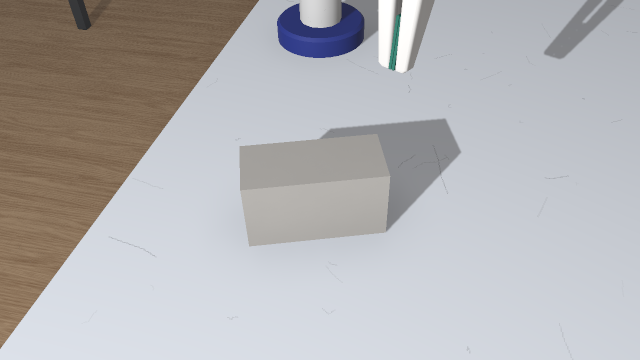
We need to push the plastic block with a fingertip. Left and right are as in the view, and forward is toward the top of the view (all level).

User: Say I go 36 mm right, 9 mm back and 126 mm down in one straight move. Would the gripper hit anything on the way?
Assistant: No.
